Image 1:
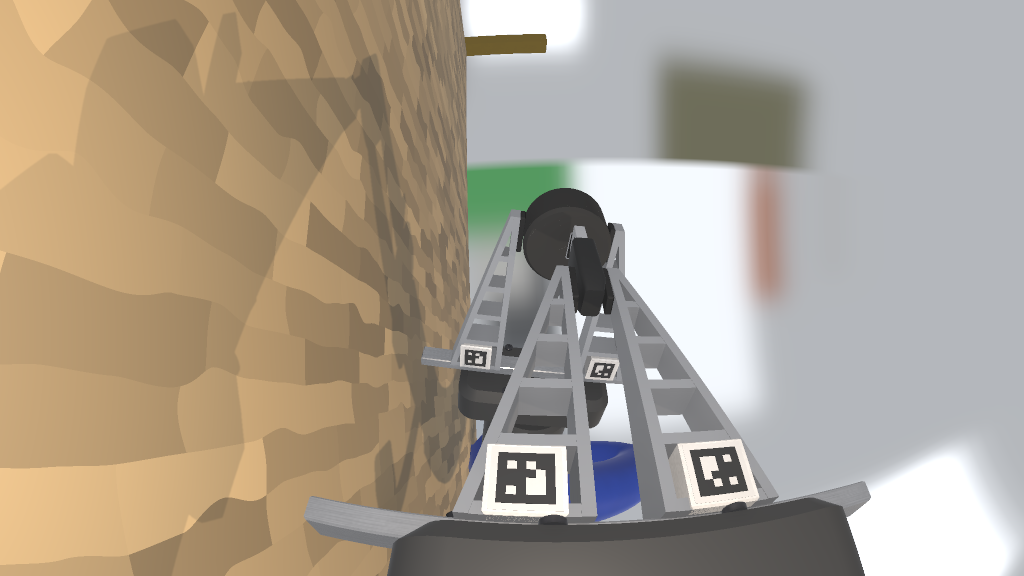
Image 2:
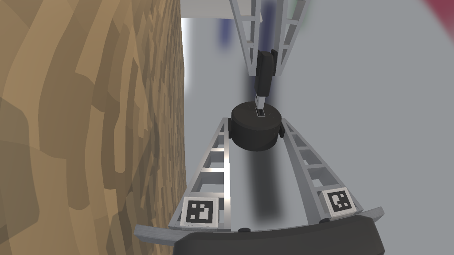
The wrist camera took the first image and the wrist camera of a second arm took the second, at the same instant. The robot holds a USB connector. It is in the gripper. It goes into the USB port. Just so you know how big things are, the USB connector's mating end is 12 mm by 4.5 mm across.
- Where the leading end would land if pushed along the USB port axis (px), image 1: (576, 234)
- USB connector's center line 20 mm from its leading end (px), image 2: (262, 82)
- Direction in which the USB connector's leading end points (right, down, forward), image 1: [0.00, -0.62, 0.78]
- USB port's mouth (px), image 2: (260, 111)

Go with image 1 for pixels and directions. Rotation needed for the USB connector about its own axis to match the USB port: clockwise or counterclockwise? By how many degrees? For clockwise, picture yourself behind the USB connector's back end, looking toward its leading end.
2° clockwise
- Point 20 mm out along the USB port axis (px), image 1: (579, 272)
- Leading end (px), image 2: (258, 105)

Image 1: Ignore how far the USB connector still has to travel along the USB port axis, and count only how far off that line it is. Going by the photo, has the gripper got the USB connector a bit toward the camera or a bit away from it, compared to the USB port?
A bit toward the camera, 5.5 mm.

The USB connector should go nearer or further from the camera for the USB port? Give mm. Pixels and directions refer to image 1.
Further, 5.5 mm.
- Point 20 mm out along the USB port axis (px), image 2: (262, 88)
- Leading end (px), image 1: (577, 237)
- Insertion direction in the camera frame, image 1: [0.04, -0.59, 0.80]
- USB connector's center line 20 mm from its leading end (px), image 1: (583, 265)

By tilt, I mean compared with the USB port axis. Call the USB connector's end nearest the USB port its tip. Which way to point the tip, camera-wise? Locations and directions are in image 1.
Away from the camera.

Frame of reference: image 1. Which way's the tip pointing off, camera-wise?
Toward the camera.
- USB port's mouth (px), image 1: (574, 246)
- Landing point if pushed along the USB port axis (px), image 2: (258, 108)

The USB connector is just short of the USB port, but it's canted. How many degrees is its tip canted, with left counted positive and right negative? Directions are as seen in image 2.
+3°

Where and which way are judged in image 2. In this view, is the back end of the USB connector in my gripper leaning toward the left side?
No
